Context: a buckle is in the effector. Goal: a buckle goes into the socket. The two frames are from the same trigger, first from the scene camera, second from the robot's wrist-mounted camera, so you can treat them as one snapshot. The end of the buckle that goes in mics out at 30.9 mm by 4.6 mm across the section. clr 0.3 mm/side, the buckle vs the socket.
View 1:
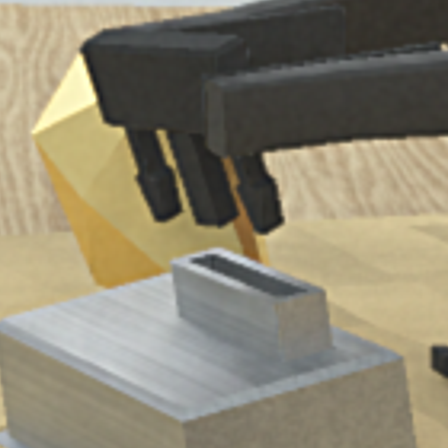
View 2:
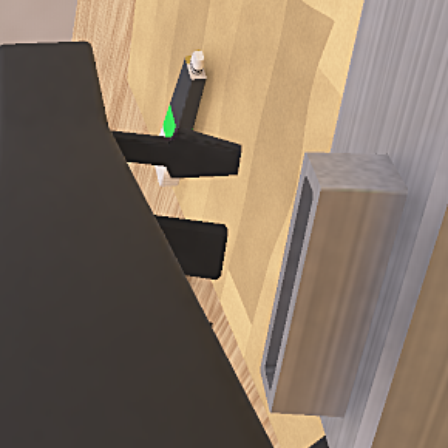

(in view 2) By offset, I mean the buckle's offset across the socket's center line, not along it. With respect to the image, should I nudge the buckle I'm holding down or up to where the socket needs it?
down

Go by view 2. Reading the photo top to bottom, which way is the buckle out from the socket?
Toward the top

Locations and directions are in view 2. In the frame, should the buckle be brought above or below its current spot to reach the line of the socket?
Below

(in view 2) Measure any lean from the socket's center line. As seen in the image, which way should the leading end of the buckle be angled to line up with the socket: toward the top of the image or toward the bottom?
top

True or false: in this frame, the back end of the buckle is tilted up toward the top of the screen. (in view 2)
True

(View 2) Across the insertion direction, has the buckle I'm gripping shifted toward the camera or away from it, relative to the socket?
It has shifted toward the camera.

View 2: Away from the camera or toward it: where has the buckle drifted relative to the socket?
Toward it

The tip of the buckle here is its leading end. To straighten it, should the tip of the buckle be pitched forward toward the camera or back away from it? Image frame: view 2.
The tip should be pitched back away from the camera.

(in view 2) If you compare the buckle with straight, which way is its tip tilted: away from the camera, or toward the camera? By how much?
Toward the camera, 8 degrees

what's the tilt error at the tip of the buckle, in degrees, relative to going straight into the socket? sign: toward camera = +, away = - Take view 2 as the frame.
+8°
